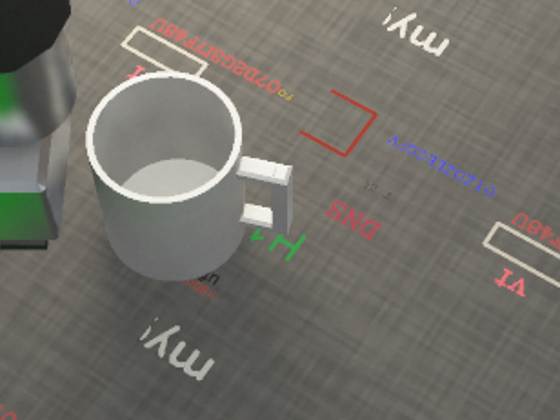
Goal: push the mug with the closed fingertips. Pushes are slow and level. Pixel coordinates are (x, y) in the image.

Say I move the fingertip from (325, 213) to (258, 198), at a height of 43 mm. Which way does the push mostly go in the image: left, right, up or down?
left

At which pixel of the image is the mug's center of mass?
(181, 187)

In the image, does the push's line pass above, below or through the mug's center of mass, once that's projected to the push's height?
Through it

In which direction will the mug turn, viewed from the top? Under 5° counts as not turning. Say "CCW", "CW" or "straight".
straight
